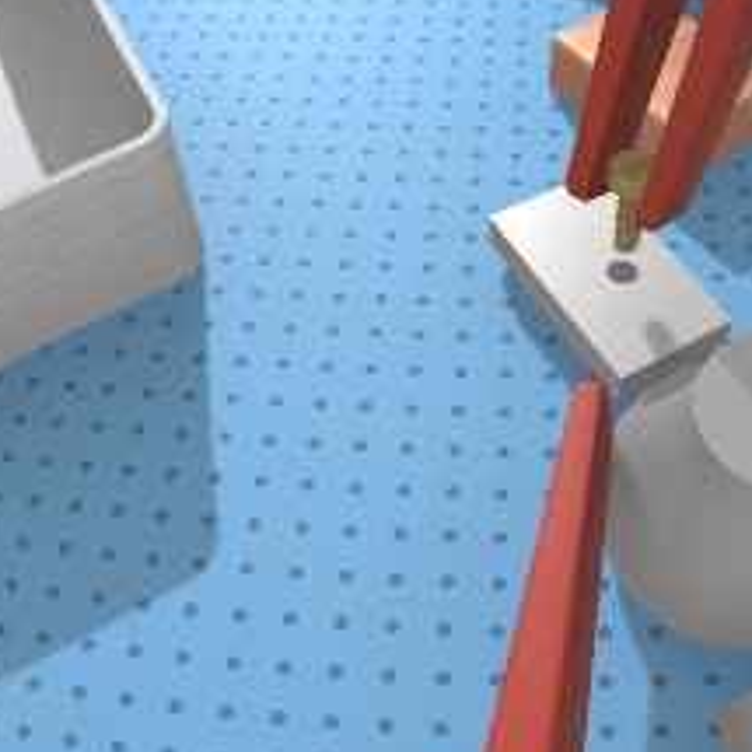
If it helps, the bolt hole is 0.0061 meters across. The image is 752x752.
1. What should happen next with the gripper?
It's lined up and straight, so guide it straight in.
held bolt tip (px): [625, 244]
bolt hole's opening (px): [622, 272]
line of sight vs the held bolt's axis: 42.5 degrees
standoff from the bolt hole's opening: 8.2 mm
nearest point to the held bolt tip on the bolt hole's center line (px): [626, 243]
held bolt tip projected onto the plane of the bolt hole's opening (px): [622, 272]
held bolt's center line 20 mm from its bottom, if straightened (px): [636, 166]
